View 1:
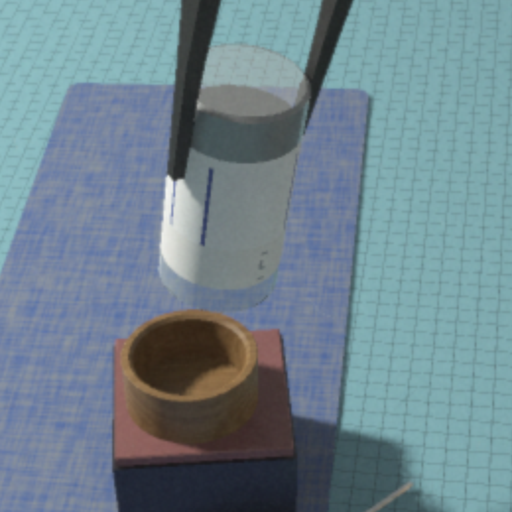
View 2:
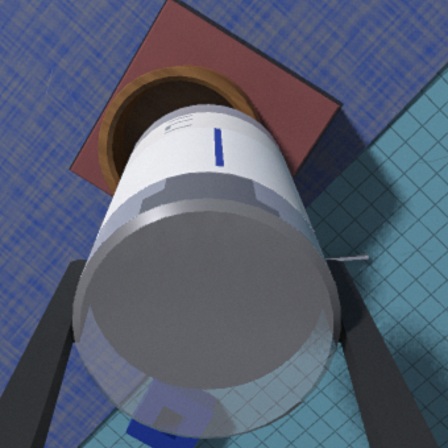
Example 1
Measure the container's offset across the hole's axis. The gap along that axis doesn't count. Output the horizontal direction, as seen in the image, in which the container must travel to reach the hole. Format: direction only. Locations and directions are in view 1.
left

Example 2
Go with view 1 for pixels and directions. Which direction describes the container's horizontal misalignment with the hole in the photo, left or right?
Right

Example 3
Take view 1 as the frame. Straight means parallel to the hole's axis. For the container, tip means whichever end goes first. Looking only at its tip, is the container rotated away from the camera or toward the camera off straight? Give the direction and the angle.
Away from the camera, 3°

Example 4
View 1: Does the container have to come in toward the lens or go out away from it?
in

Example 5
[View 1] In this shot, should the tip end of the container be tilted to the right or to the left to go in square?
It should be tilted to the right.
